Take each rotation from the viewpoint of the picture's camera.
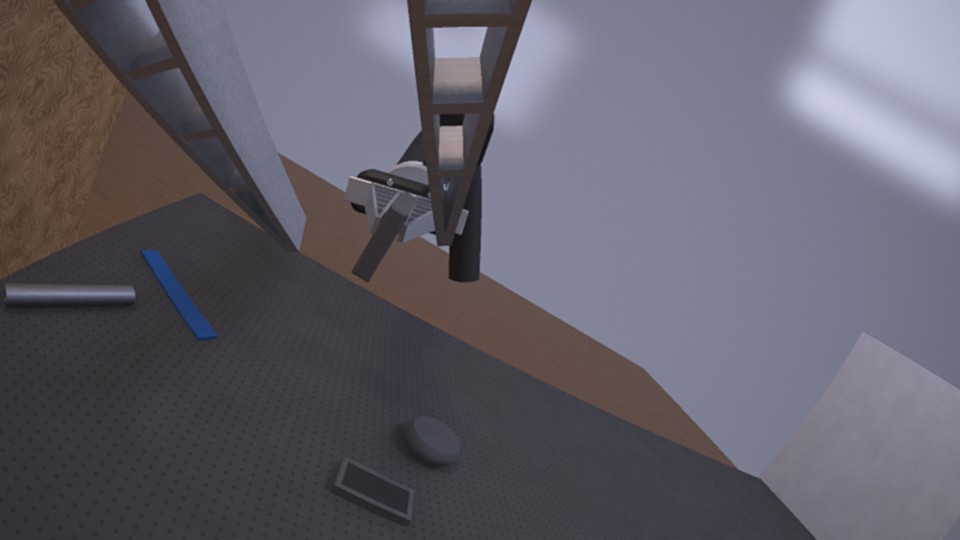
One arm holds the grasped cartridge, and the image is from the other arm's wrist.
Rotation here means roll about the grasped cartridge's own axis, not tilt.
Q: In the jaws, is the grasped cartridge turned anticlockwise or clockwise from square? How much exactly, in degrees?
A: 15° clockwise

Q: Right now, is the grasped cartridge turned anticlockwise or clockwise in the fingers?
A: clockwise
